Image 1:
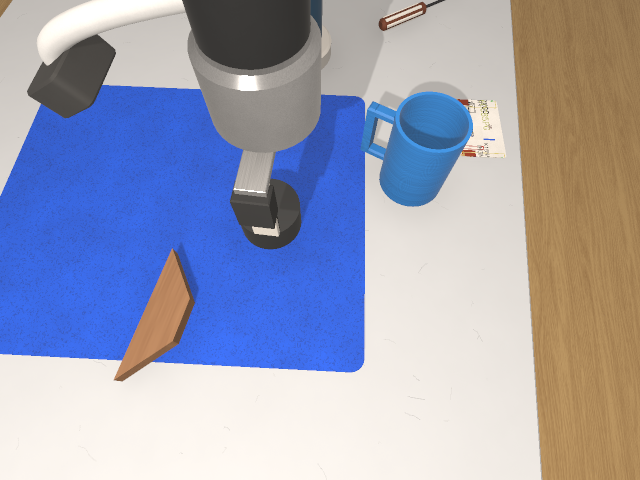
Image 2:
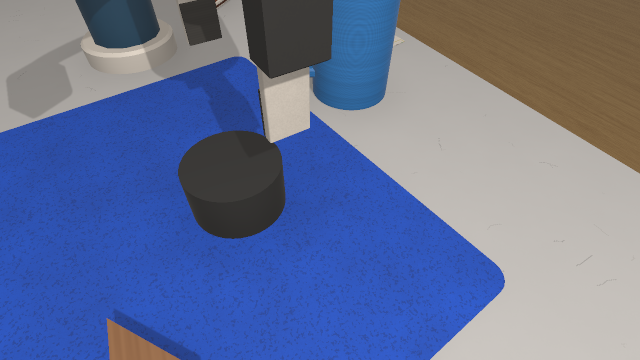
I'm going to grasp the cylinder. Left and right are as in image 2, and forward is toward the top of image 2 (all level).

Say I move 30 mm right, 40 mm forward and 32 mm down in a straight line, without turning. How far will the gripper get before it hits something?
All the way
